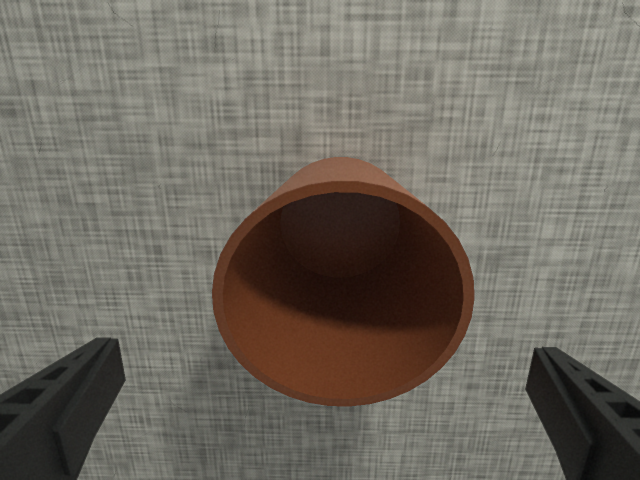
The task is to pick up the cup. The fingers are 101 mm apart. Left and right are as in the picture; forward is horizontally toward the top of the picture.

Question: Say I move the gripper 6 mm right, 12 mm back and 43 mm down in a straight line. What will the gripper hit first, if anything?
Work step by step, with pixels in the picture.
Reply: Path of the gripper's tip: [324, 363] to [343, 310]
Height above the table: 111 mm to 67 mm
Nothing is in the way.
Answer: Nothing
